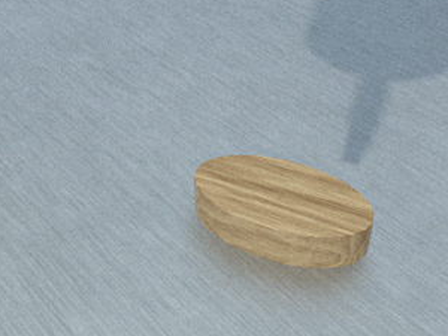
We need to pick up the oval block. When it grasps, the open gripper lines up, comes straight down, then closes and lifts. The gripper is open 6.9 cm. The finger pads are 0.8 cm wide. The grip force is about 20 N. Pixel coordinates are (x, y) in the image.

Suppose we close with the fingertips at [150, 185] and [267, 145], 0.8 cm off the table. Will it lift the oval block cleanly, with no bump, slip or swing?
No
